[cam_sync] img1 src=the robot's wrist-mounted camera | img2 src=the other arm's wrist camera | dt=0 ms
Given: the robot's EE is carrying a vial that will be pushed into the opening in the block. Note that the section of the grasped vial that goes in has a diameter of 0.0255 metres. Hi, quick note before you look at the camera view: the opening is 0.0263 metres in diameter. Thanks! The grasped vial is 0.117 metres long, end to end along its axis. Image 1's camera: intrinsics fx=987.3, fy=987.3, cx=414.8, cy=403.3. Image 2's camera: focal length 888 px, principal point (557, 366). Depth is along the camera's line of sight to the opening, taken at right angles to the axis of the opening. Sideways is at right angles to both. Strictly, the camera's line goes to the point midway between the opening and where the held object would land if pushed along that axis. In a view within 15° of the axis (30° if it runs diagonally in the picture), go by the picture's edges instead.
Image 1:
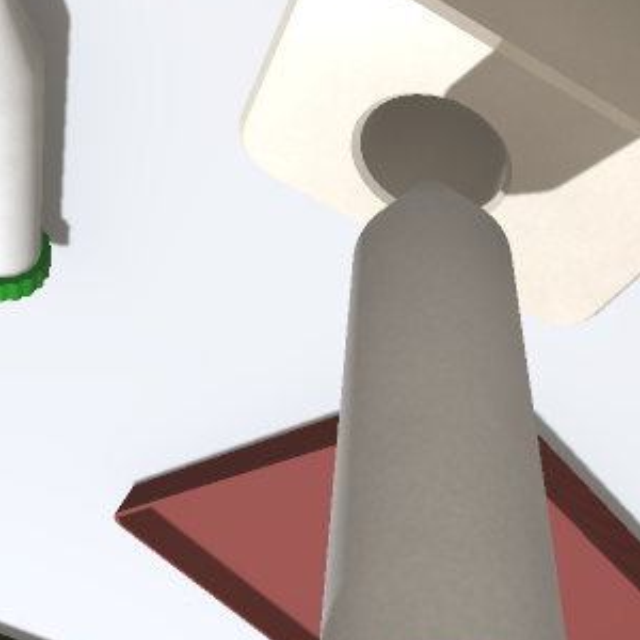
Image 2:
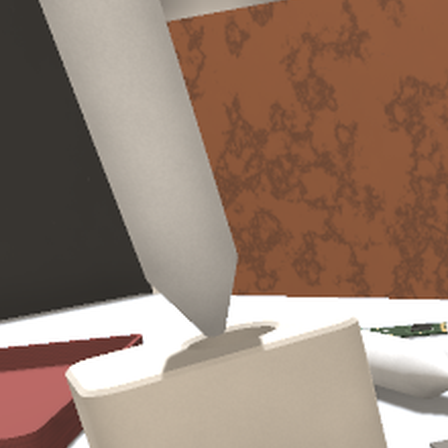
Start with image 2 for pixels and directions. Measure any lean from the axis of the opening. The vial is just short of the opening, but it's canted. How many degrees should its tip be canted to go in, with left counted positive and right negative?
+3°
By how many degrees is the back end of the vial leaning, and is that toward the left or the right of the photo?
3°, toward the left.
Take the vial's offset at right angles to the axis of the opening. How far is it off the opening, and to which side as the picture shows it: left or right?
4.2 mm to the left
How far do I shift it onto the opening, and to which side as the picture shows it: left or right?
4.2 mm to the right
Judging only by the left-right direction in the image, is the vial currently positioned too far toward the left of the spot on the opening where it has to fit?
Yes
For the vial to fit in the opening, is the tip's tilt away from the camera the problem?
Yes
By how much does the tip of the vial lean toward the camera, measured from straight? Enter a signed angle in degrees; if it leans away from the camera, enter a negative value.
-21°
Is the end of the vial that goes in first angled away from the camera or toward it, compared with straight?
away
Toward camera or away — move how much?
4.8 mm toward the camera.
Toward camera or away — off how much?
4.8 mm away from the camera.
